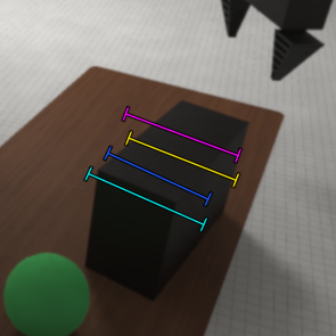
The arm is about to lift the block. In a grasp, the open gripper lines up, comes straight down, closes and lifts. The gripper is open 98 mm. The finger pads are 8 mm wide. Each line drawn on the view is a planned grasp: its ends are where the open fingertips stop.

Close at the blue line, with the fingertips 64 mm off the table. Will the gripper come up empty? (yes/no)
no
